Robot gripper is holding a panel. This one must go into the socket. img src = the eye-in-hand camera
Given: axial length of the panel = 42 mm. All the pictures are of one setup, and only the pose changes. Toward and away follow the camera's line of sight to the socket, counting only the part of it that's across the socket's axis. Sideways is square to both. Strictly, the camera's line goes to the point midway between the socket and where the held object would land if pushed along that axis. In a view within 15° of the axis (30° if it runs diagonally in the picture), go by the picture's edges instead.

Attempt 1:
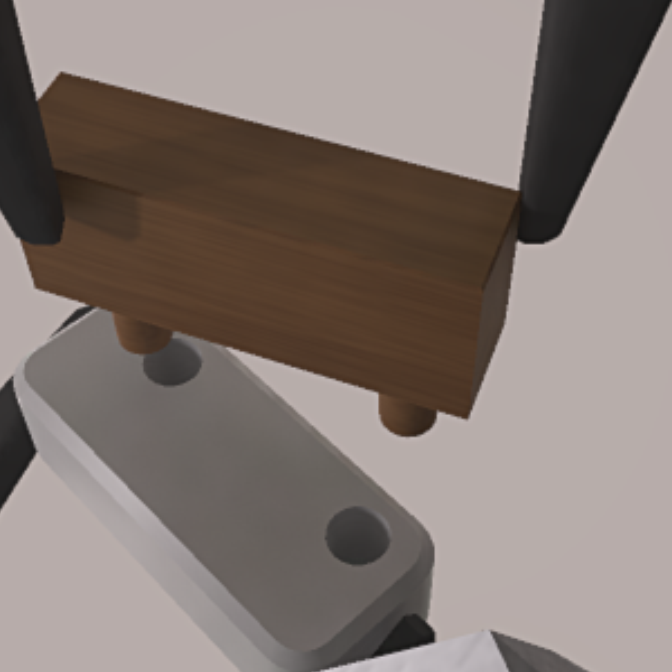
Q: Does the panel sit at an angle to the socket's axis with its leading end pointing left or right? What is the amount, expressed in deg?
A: 0°

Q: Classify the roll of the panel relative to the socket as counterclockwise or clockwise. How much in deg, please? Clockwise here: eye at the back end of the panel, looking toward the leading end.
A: Counterclockwise, 26°

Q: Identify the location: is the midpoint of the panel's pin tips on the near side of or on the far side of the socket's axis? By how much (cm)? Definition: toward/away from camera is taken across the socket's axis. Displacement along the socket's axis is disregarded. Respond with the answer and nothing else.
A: Far side, 0.74 cm

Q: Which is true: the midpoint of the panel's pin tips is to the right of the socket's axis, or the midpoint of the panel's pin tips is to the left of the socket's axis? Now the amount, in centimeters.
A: Right, 0.30 cm

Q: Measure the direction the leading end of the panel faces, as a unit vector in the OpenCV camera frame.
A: [0.00, 0.62, 0.78]

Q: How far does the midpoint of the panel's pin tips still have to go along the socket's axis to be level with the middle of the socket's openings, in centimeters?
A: 0.72 cm

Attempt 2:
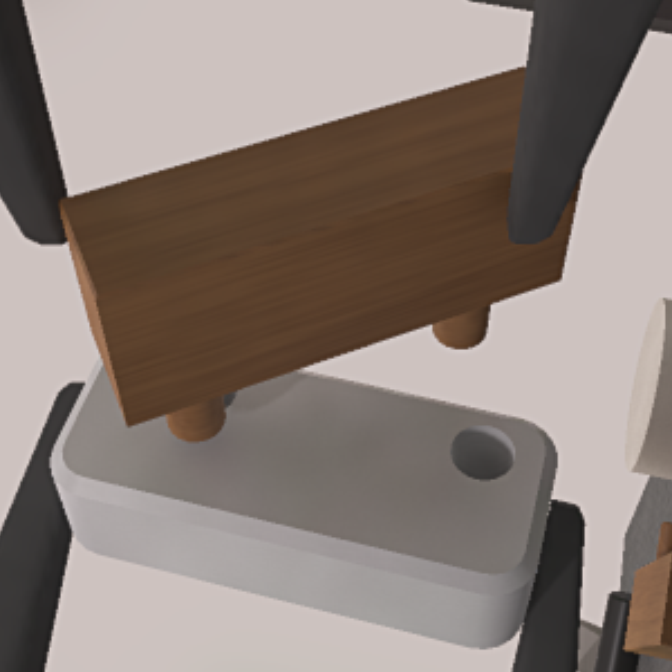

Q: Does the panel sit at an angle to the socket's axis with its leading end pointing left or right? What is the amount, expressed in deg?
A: 0°

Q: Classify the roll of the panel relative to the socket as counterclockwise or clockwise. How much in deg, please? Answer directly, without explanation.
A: Counterclockwise, 38°

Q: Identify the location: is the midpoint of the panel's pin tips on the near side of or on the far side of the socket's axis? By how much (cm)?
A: Far side, 0.68 cm

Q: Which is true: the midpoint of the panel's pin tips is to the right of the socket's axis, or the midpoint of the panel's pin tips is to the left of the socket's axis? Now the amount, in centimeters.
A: Left, 0.14 cm

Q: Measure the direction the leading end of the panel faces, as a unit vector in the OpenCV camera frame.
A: [-0.01, 0.62, 0.78]

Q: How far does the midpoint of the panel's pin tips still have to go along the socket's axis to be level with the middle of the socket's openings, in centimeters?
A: 0.23 cm

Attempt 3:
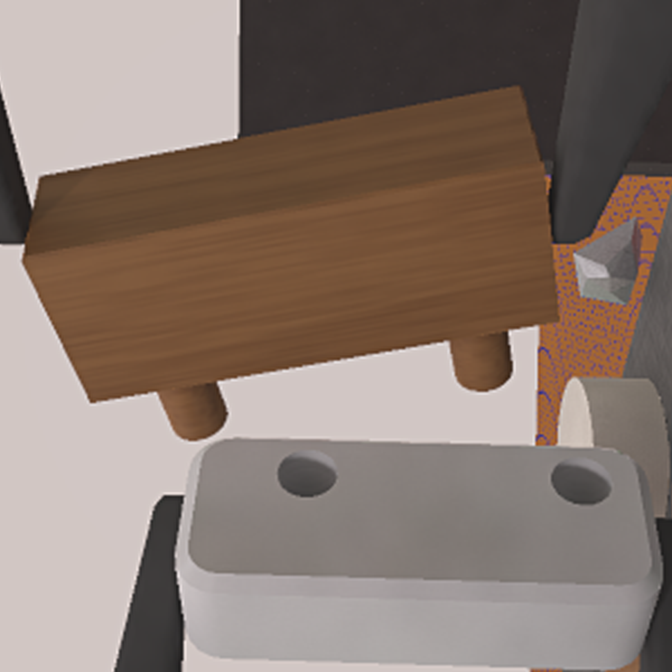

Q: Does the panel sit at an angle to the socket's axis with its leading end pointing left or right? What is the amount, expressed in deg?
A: Right, 11°

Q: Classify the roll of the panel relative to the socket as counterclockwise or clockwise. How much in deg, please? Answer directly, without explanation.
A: Counterclockwise, 5°

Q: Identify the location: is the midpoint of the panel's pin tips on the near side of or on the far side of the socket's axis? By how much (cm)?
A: Far side, 0.10 cm

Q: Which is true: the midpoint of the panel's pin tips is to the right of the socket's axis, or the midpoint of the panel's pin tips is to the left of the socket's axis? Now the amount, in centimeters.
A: Left, 1.59 cm

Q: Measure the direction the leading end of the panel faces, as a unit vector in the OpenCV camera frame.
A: [0.18, 0.71, 0.68]

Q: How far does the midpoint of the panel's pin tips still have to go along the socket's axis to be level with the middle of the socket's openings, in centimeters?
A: 1.59 cm

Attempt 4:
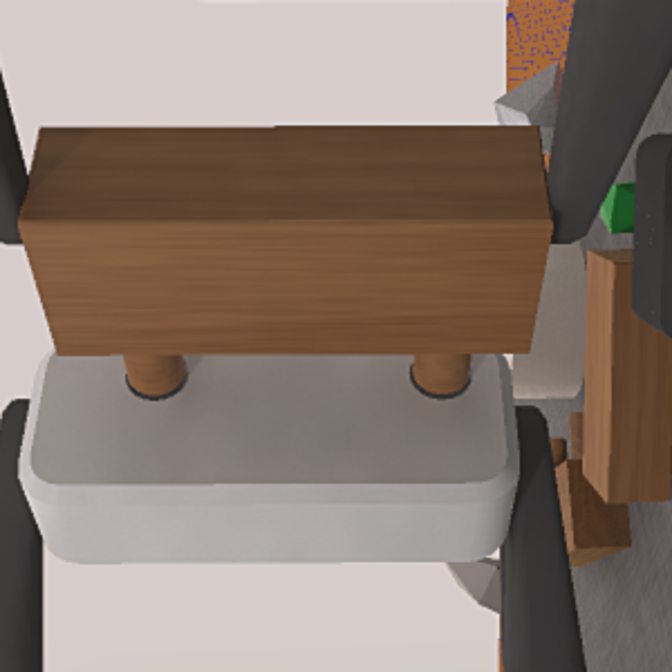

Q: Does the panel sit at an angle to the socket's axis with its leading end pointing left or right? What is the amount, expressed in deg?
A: 0°

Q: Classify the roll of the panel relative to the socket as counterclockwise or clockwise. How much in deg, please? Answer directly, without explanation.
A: 0°

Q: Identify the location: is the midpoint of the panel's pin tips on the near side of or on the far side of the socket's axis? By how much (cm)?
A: 0.00 cm

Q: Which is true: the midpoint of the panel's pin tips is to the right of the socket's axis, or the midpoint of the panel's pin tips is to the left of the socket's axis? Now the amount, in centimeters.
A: 0.00 cm

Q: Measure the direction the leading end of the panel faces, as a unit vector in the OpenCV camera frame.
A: [-0.01, 0.62, 0.78]

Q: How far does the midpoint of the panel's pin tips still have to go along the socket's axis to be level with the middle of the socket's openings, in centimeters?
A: 0.01 cm

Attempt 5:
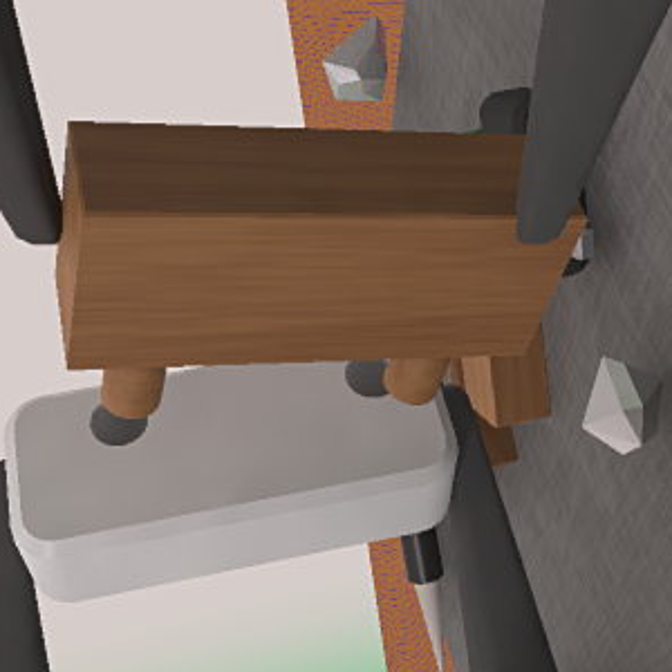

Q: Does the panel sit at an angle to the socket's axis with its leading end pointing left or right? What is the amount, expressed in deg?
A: Left, 13°

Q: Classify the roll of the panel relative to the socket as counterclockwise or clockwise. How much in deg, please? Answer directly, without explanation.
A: 0°

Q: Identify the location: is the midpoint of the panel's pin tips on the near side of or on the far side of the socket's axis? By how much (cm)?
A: Near side, 1.16 cm

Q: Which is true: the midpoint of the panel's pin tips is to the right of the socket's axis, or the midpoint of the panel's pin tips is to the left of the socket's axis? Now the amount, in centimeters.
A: Right, 0.43 cm

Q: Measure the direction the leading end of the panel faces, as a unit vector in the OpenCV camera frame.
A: [-0.23, 0.69, 0.69]

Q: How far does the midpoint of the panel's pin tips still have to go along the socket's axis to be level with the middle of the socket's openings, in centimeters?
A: 1.99 cm

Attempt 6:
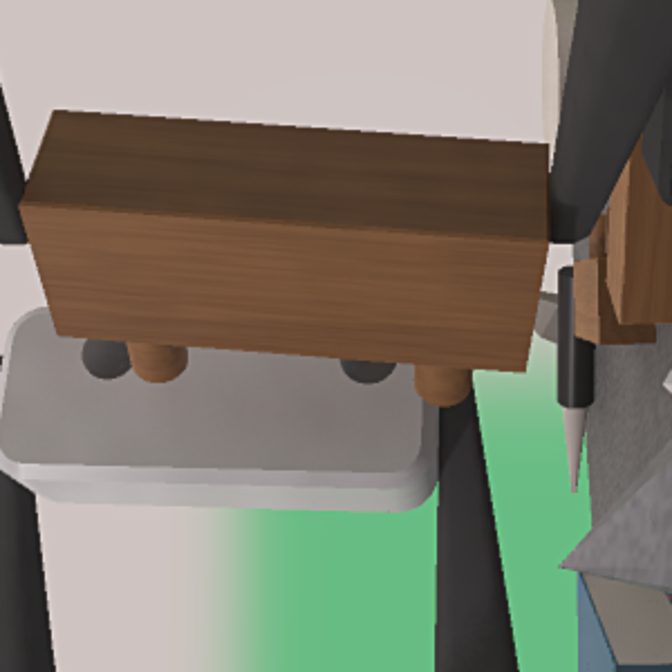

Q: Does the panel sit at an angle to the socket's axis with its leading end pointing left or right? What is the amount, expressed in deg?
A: Left, 13°

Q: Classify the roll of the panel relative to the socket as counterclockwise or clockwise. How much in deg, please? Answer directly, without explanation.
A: Clockwise, 2°

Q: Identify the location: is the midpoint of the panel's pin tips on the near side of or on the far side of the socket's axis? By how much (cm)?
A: Near side, 1.22 cm

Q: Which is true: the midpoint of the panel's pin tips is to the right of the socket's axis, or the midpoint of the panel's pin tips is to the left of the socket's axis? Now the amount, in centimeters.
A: Right, 0.72 cm

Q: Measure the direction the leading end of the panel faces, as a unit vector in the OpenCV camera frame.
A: [-0.01, 0.62, 0.78]

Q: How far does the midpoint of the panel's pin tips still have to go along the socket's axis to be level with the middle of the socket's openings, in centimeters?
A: 1.19 cm

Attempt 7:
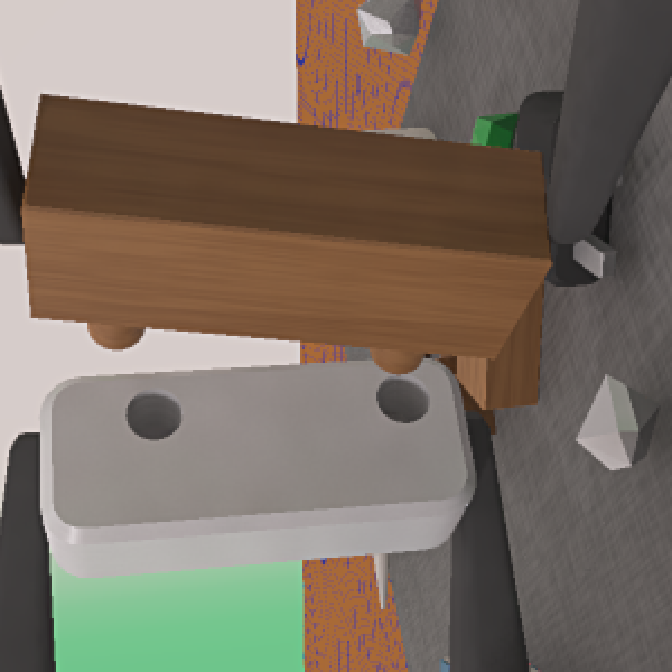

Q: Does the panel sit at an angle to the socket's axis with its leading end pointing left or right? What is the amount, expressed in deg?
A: Left, 3°

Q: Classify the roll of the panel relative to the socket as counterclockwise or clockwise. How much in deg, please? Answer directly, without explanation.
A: Clockwise, 8°

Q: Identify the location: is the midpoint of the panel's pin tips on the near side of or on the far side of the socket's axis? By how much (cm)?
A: Near side, 0.14 cm

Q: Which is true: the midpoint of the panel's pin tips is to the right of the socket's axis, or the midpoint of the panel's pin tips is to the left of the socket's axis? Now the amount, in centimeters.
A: Left, 0.50 cm

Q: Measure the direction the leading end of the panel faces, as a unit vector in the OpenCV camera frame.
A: [-0.18, 0.48, 0.86]

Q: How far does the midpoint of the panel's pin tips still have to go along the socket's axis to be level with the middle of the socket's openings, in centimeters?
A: 2.51 cm

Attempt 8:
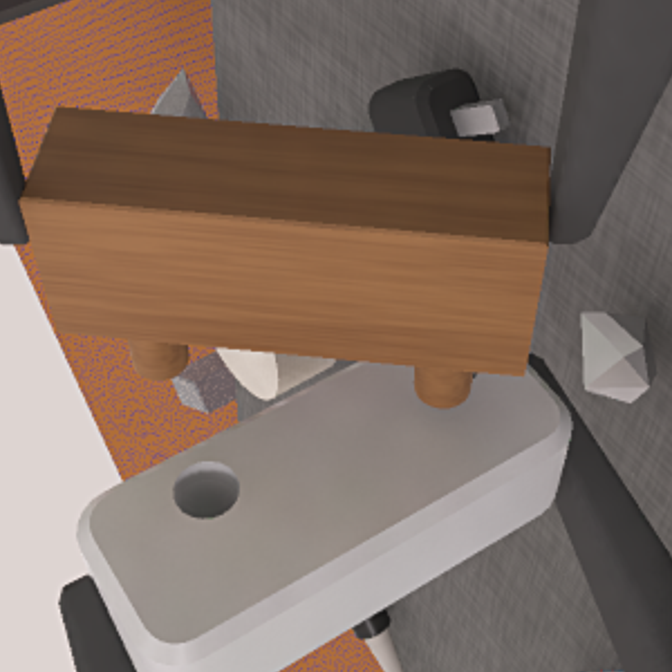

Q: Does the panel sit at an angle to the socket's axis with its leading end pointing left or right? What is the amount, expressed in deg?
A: 0°

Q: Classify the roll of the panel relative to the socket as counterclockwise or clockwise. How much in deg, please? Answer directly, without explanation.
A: Clockwise, 39°

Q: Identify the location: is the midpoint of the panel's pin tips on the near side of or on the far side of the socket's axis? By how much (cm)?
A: Far side, 0.75 cm

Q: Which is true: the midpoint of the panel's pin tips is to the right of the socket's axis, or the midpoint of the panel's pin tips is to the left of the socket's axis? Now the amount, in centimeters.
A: Left, 0.46 cm

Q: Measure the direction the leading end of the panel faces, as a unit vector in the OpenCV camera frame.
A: [-0.01, 0.62, 0.78]

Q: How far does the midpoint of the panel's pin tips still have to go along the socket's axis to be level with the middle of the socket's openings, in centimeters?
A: 0.21 cm
